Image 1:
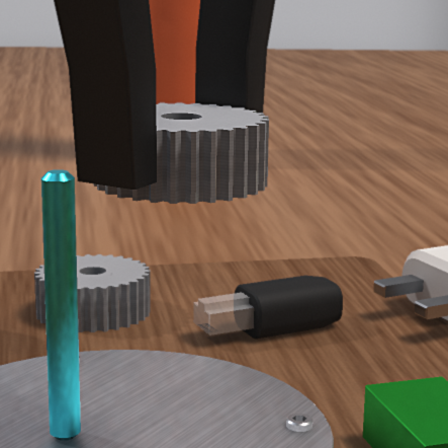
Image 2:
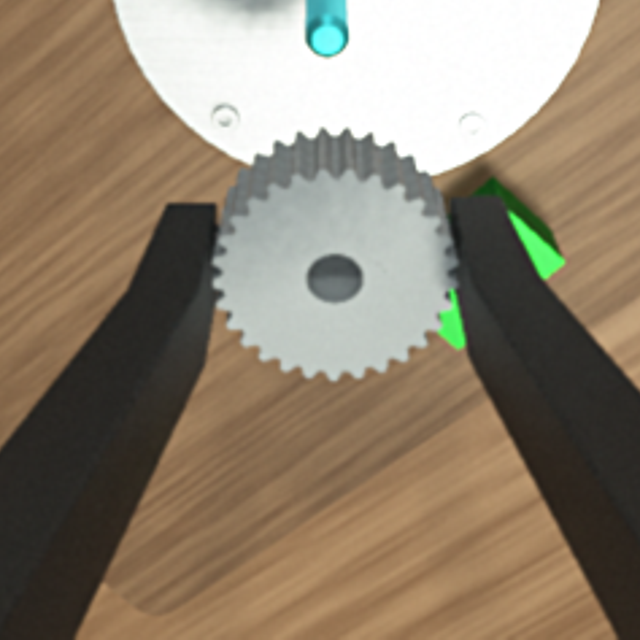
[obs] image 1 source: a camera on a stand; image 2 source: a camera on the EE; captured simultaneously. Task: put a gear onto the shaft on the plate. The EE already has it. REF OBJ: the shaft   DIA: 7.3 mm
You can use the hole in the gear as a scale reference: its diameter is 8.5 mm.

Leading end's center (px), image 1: (181, 183)
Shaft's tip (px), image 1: (57, 171)
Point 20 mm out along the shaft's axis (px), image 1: (55, 80)
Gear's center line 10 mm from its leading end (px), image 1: (181, 135)
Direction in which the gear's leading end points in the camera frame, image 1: [-0.03, 0.96, 0.27]
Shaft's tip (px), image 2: (327, 40)
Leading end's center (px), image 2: (333, 226)
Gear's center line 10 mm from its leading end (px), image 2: (334, 263)
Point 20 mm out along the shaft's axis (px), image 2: (328, 95)
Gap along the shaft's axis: 1.4 mm
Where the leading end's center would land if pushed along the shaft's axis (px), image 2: (333, 222)
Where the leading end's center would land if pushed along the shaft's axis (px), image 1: (181, 189)
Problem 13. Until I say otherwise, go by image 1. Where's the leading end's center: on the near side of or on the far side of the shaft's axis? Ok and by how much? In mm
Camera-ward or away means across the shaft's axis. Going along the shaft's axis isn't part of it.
Near side, 17.6 mm
